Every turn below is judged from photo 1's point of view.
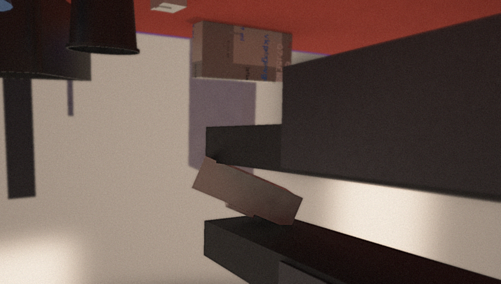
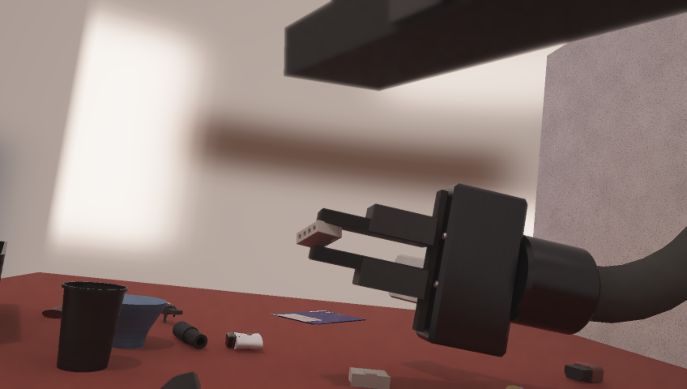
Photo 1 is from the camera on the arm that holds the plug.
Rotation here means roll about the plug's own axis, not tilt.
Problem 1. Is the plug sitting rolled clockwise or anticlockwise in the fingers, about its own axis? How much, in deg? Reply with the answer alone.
clockwise, 22.5°
